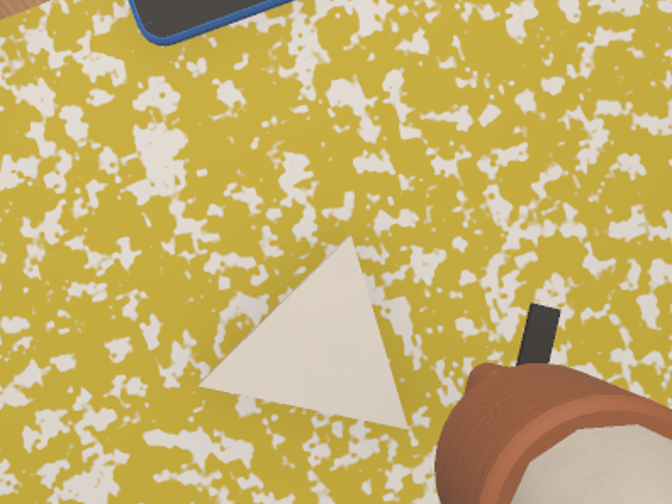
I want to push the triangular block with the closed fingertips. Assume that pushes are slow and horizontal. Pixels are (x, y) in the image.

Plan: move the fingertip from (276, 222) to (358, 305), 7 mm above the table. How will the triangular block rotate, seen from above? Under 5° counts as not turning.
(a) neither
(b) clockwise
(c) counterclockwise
b
